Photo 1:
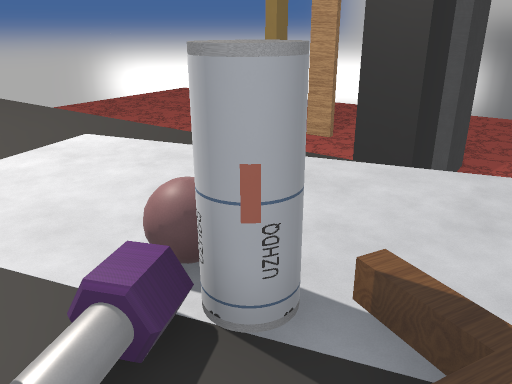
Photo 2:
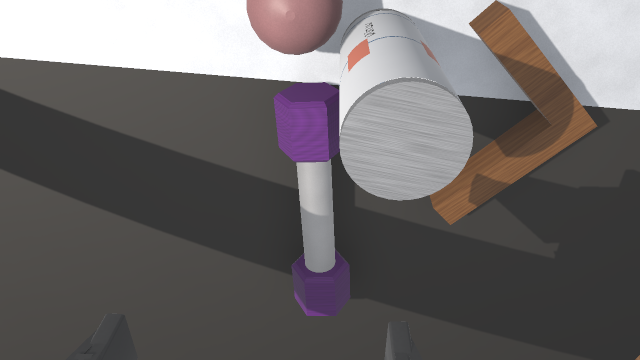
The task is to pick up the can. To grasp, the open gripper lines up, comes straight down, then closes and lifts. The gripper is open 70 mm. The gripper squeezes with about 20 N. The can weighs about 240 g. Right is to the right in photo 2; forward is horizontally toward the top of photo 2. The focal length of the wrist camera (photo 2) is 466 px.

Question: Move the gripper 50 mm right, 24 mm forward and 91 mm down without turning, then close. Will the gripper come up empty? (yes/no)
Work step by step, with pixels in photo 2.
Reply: Open fingertips: [322, 122] and [493, 124]
Their height above the table: 125 mm
Way in: clear.
The fingers overlap it by 9 mm from their tips.
Width at the pads: 52 mm
Once gripped, the pads press on it head-on.
Weight: about 240 g
Center of mass: [390, 87], 5 mm horizontally from the middle of where it's gripped
The pads can hold that.
Answer: no
